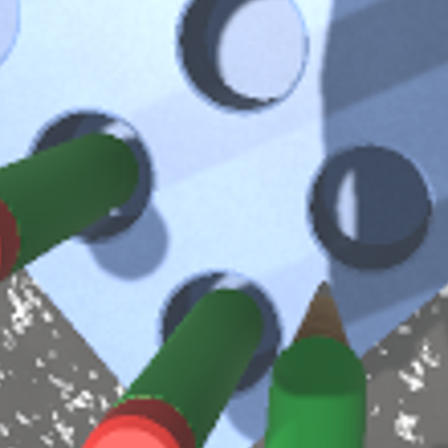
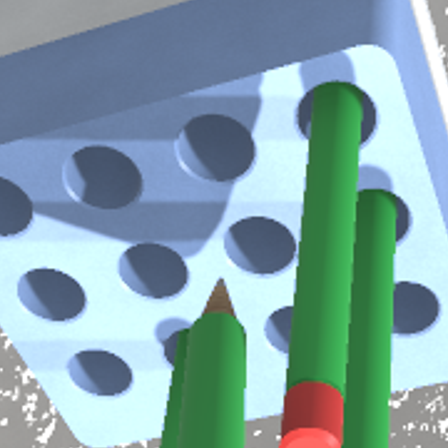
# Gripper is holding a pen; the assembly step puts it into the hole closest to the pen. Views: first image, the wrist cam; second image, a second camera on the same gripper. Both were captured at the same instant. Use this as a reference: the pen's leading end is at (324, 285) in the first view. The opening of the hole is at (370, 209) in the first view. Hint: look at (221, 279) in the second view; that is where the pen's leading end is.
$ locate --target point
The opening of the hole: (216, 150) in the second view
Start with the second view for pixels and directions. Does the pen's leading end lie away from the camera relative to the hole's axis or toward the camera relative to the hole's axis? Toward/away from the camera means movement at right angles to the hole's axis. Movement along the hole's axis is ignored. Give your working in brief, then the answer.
Leading end at (221, 279), hole at (216, 150)
Gap along the axis ≈ 41.0 mm
Pushed straight in, it lands at (241, 139)
Its miss has a component of 16.0 px toward the camera
Scale that way ≈ 4.33 px/mm
Offset = 16.0 / 4.33 = 3.7 mm
Final answer: toward
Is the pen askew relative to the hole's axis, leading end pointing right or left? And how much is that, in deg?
2° left
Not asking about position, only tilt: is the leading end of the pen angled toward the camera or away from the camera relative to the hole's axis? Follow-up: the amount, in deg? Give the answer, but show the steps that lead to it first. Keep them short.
If it were straight, the pen would be seen about 41° from end-on
It's seen about 24° from end-on
Its back end leans 41 - 24 = 17° toward the camera, so its leading end points away from the camera
Final answer: 17° away
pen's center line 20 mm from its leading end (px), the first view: (319, 367)
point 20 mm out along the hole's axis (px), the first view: (365, 224)
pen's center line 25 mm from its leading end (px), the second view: (217, 344)
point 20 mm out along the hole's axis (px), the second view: (205, 215)
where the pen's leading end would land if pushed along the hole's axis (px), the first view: (340, 245)
